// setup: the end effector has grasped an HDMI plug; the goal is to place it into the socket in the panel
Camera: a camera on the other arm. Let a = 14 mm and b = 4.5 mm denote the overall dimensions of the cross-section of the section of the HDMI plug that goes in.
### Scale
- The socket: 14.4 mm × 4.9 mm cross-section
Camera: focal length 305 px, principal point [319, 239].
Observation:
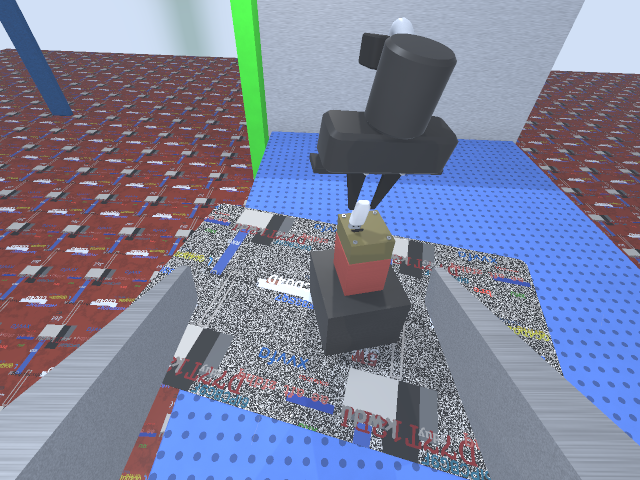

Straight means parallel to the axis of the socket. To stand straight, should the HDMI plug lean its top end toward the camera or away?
away

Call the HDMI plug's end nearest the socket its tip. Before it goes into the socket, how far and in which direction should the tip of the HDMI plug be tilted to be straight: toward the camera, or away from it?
6° toward the camera

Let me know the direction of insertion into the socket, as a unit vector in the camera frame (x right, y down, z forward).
[-0.03, 0.74, 0.68]

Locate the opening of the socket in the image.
[357, 230]

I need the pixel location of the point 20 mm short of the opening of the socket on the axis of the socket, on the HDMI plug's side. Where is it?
[359, 216]

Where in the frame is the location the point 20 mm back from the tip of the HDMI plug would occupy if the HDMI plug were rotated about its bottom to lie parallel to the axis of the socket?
[356, 213]

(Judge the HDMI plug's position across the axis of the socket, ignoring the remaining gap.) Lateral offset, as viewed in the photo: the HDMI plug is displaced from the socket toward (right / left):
Left

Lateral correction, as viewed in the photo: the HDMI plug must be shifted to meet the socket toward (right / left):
Right

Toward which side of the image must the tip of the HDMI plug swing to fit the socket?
Right

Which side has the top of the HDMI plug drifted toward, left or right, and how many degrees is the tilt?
Right, 9°

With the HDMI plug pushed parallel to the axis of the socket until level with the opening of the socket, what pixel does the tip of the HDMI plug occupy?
[354, 230]

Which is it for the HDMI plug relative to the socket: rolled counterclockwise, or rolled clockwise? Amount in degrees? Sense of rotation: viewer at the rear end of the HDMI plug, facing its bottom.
Can't tell exactly from this view: probably between 10° clockwise and 19° counterclockwise. A closer look or another angle would help.

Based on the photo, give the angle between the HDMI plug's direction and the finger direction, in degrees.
0

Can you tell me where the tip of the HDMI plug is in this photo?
[354, 227]
